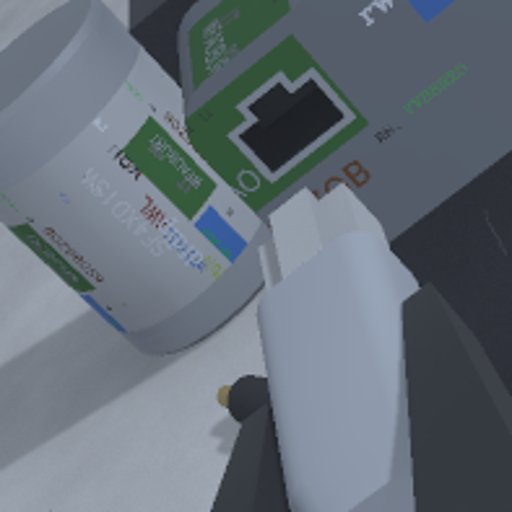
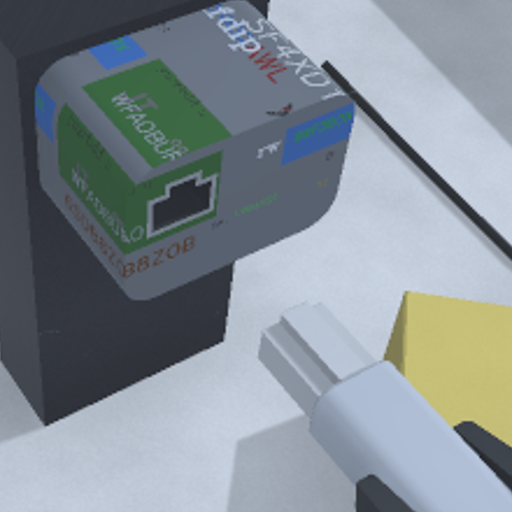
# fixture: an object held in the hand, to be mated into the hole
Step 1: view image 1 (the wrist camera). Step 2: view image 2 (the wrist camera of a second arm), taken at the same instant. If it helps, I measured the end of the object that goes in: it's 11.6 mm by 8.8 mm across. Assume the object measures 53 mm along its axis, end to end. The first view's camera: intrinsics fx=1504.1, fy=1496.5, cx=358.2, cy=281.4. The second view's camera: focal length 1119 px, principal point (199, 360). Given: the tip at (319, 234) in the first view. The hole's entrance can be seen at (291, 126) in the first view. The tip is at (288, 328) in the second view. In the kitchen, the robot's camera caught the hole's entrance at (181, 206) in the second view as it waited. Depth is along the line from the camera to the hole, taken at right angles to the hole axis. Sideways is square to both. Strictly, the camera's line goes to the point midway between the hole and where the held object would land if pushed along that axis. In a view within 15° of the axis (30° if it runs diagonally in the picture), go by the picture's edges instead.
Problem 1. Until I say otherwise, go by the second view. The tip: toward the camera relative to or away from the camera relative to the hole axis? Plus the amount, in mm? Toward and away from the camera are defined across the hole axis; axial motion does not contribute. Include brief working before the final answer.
The second view: tip at (288, 328), hole at (181, 206)
The first view: tip at (319, 234), hole at (291, 126)
Let g be the gap along the axis, d the offset away from the second view's camera, and s the offset to the right in the second view
s ≈ 0.0 mm
In the second view it looks 25.5 mm out along the axis: 0.82 g + 0.58 d = 25.5
In the first view it looks 0.0 mm across the axis (right is positive): 0.83 d + 0.55 s = 0.0
Solving: g = 31.1 mm, d = 0.0 mm
So: 0.0 mm

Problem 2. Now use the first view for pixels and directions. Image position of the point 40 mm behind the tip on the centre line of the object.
(376, 440)

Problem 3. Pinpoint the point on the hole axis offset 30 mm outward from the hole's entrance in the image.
(318, 229)

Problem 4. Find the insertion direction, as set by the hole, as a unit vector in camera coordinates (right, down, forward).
[-0.13, -0.47, 0.88]

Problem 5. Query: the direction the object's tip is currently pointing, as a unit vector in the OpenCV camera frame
[-0.14, -0.46, 0.88]

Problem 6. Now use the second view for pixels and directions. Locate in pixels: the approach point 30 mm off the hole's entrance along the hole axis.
(283, 323)

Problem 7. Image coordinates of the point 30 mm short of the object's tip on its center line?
(411, 467)

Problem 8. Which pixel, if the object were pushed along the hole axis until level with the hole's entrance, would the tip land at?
(181, 206)

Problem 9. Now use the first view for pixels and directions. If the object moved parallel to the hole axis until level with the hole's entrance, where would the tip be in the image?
(291, 126)

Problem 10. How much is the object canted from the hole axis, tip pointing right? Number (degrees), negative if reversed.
-1
